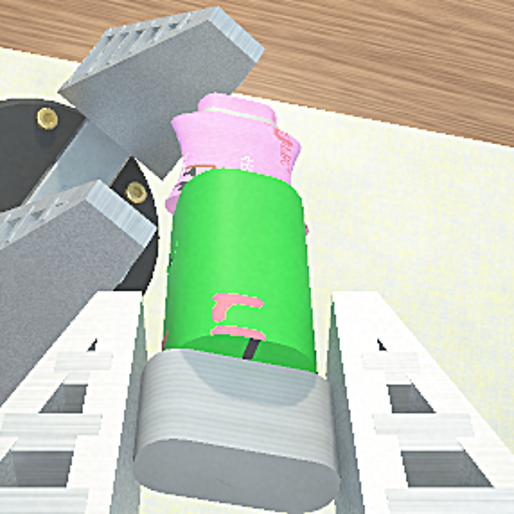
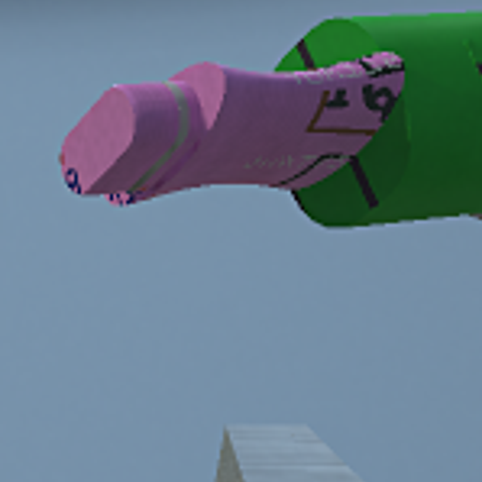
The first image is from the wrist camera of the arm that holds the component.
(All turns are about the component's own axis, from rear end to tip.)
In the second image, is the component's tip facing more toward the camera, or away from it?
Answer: Toward
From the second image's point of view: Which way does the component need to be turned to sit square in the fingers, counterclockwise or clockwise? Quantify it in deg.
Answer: Clockwise, 16°
